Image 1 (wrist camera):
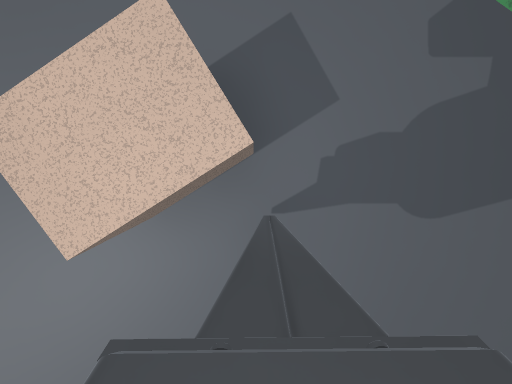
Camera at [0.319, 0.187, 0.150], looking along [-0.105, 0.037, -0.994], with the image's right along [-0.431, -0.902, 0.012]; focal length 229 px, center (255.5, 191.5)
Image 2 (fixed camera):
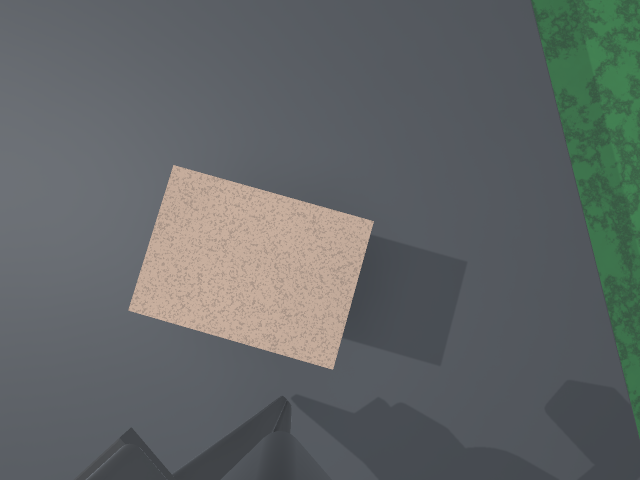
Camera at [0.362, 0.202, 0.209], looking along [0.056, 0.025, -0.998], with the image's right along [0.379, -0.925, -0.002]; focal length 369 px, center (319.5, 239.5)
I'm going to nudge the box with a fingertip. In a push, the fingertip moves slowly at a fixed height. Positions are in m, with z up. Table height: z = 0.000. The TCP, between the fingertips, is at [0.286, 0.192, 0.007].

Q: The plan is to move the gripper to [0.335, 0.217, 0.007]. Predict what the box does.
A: It slides along with almost no turn.

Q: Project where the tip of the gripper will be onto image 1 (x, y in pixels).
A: [198, 164]

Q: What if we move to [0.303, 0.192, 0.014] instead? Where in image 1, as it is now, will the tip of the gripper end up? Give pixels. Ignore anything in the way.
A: [257, 194]

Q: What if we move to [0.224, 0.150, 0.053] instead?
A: [414, 320]

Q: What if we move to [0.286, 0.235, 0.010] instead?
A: [206, 248]
